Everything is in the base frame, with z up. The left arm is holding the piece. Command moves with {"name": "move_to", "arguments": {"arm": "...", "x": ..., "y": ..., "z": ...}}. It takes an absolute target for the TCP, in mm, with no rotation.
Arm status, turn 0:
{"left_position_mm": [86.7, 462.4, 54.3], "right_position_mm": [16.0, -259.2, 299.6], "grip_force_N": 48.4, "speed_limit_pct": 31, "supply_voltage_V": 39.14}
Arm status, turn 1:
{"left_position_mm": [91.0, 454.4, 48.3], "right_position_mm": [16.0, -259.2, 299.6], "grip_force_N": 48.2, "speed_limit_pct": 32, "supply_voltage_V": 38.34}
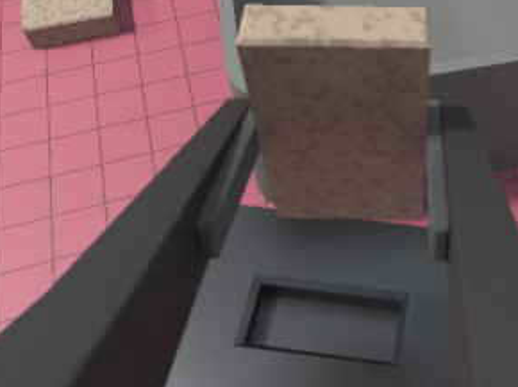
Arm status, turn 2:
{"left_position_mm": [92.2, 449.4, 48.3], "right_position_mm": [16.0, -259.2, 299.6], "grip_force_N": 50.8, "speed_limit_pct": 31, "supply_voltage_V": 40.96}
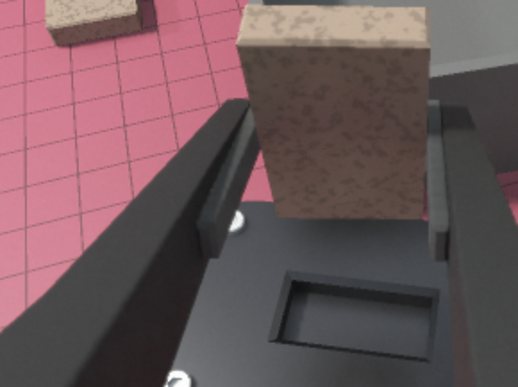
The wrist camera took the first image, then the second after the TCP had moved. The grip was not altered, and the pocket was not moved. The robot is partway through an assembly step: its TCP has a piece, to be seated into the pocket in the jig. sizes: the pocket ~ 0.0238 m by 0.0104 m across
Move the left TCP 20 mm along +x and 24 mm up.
{"name": "move_to", "arguments": {"arm": "left", "x": 112.2, "y": 449.4, "z": 72.3}}
